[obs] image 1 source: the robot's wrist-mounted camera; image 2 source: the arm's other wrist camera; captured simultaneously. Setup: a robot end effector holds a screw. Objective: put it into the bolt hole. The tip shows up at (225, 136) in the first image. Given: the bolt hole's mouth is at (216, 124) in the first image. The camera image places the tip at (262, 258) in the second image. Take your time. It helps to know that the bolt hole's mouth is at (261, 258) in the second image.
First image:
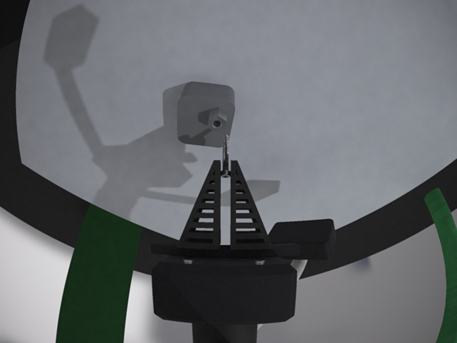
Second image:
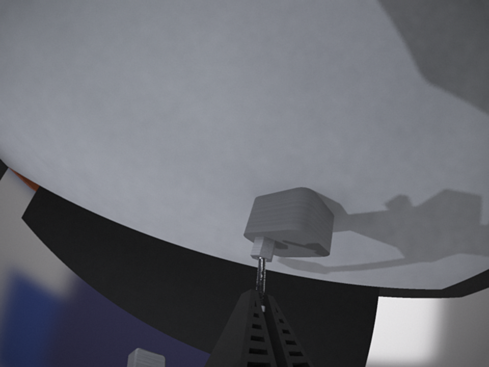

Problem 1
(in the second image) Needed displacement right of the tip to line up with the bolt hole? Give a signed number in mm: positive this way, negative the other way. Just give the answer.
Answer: -1
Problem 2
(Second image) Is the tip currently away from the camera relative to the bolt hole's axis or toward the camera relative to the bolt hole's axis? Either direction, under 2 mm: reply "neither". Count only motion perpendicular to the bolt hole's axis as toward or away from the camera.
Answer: toward
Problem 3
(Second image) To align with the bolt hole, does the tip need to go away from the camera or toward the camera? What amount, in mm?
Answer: away, 10 mm
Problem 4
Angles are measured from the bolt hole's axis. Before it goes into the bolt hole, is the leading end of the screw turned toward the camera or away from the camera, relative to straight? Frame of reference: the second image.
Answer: away
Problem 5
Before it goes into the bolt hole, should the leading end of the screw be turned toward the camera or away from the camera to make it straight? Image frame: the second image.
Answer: toward
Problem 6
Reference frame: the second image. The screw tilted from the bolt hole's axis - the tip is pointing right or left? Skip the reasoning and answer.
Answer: left
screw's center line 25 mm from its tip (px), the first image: (225, 170)
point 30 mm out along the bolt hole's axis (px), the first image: (214, 156)
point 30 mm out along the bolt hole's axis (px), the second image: (245, 310)
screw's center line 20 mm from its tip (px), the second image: (259, 295)
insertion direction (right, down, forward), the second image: [0.29, -0.80, 0.53]
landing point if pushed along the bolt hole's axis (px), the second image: (263, 254)
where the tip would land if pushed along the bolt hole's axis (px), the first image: (225, 134)
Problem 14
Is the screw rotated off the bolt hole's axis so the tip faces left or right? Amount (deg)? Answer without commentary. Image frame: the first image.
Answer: left, 2°
